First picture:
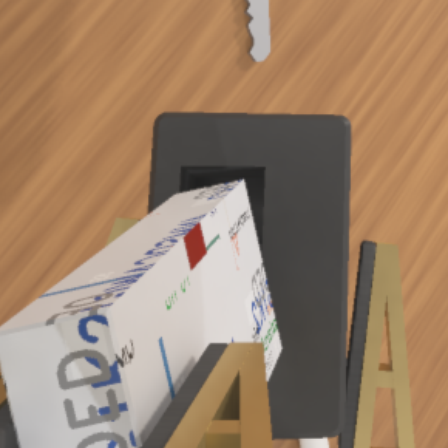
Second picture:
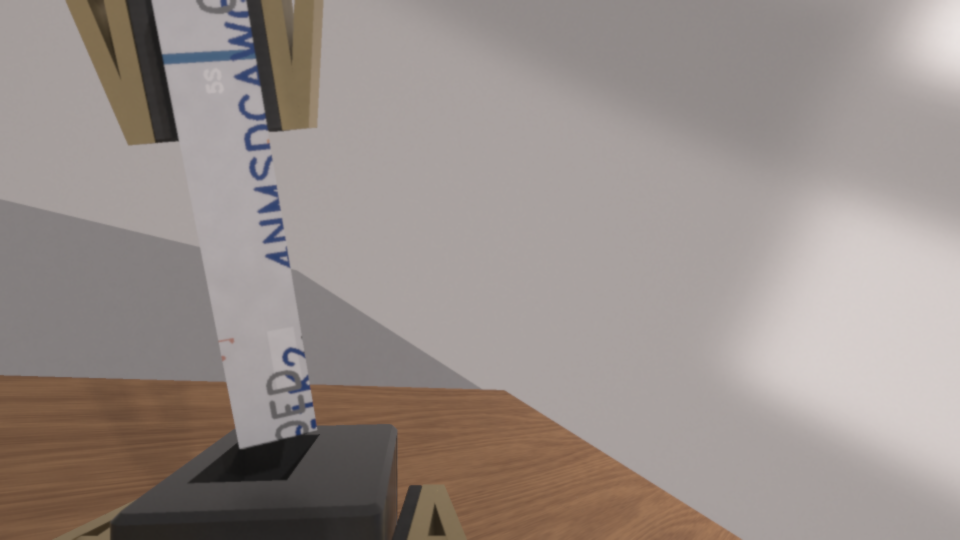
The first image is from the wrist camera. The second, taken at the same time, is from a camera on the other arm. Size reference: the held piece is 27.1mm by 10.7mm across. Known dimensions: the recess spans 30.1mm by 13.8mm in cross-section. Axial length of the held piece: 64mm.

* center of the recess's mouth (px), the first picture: [218, 258]
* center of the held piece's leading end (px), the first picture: [229, 271]
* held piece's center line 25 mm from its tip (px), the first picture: [189, 323]
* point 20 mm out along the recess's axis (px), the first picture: [206, 258]
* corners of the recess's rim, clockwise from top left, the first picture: [180, 165], [265, 166], [257, 354], [169, 356]
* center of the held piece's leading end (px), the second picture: [276, 405]
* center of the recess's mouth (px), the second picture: [263, 455]
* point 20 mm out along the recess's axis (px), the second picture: [264, 333]
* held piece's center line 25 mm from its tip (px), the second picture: [249, 255]
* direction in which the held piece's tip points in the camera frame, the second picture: [0.10, 0.97, 0.22]
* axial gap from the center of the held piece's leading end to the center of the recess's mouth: 8.4 mm
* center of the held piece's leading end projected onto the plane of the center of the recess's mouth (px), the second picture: [275, 457]
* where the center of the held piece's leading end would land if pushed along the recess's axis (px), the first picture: [233, 270]
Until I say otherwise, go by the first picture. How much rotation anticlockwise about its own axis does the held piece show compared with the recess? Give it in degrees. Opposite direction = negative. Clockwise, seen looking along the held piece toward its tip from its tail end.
13
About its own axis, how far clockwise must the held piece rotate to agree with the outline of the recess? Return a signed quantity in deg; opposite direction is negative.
13
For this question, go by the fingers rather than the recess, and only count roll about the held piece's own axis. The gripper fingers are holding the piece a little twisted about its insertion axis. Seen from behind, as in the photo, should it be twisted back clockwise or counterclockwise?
Clockwise
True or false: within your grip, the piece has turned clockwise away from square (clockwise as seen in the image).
False
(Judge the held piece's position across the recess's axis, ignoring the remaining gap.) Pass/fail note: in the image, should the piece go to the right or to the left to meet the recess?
To the left
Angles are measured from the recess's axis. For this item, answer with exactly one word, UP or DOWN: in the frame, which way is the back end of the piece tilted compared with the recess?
DOWN
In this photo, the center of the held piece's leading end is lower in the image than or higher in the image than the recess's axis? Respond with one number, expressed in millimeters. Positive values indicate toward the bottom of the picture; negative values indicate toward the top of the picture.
1.9
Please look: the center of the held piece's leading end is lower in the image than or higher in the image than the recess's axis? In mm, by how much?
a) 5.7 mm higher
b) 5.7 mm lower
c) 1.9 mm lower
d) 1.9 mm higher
c
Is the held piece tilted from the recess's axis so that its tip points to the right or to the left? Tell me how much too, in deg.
7° right
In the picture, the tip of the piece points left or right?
right
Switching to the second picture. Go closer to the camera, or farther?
Farther.
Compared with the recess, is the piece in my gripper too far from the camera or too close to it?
It's too close to the camera.
